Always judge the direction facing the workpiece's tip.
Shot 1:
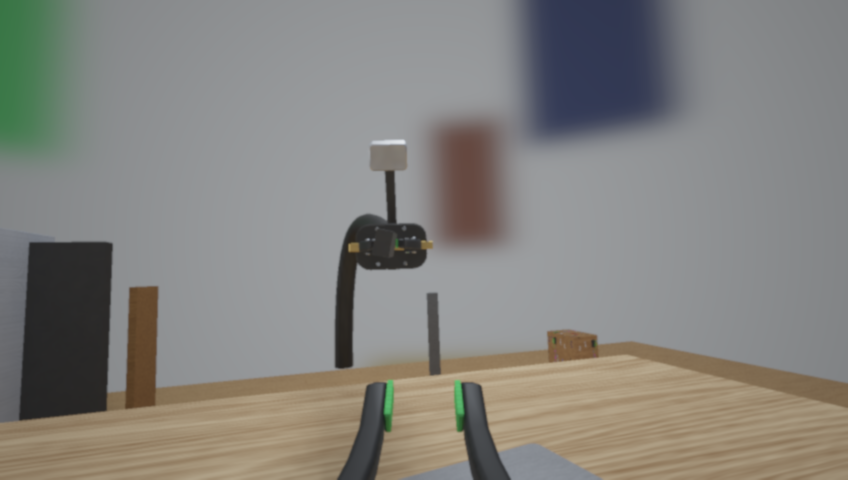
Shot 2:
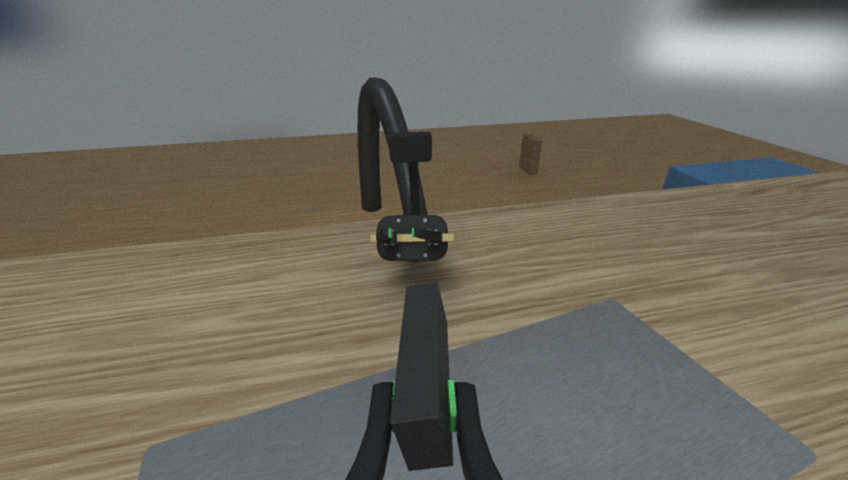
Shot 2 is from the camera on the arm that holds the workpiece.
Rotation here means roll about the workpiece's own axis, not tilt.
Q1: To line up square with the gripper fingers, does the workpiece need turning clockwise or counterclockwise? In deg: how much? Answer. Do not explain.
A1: Counterclockwise, 12°

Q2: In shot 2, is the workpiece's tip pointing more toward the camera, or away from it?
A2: Away

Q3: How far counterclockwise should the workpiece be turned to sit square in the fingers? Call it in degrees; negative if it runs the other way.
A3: +12
